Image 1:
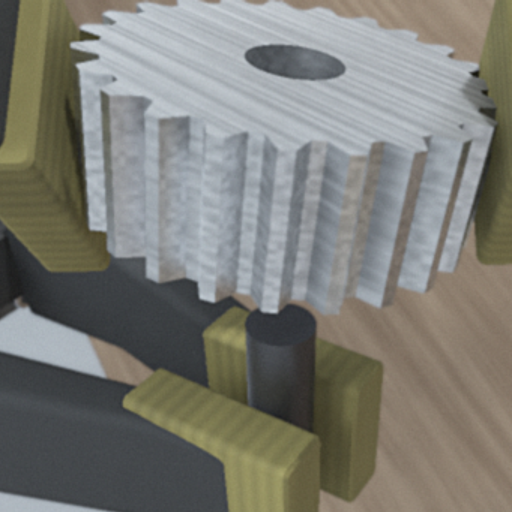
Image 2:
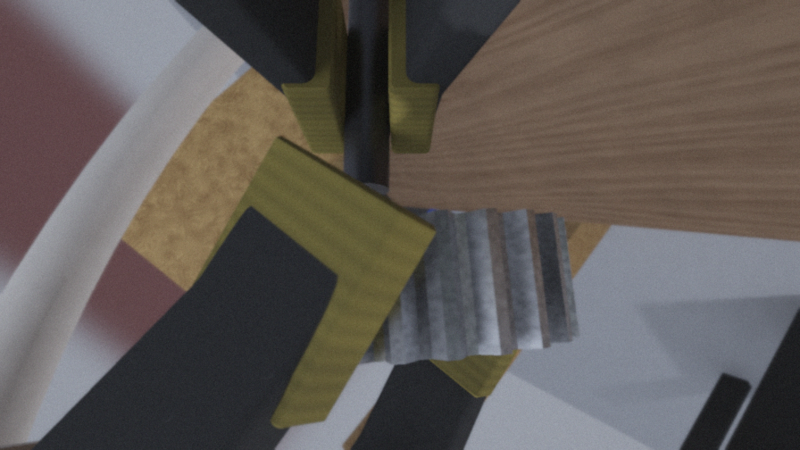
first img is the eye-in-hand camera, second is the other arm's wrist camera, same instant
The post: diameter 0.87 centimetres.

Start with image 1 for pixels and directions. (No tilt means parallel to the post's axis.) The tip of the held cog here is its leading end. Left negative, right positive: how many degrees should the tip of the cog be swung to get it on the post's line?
6°
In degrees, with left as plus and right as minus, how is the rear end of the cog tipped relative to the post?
-6°
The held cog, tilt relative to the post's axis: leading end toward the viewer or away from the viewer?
Toward
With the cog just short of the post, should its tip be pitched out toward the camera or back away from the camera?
Back away from the camera
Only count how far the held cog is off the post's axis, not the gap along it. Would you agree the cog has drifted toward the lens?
No
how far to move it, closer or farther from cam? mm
closer, 11.3 mm
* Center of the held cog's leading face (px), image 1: (279,204)
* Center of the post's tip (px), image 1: (281,323)
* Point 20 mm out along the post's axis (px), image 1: (280,172)
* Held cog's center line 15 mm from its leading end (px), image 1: (293,83)
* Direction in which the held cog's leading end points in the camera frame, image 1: [-0.14, 0.76, 0.63]
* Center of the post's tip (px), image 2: (365,190)
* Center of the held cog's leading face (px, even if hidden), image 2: (417,236)
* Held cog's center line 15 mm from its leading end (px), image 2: (425,326)
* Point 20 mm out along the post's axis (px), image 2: (363,298)
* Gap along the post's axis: 10.0 mm
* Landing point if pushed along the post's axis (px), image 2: (417,179)
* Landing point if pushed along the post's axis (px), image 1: (280,271)
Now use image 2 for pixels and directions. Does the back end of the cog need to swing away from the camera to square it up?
No
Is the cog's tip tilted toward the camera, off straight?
Yes.
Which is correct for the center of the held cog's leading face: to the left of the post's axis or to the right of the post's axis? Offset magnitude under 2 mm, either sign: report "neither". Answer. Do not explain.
Right
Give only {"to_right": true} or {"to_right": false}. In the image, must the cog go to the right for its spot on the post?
{"to_right": false}
